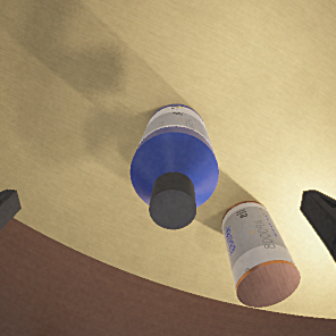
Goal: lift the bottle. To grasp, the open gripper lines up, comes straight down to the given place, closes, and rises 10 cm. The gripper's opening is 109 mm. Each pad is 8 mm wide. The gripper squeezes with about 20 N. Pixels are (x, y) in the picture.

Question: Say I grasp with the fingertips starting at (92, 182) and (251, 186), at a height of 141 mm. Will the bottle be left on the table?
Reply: No
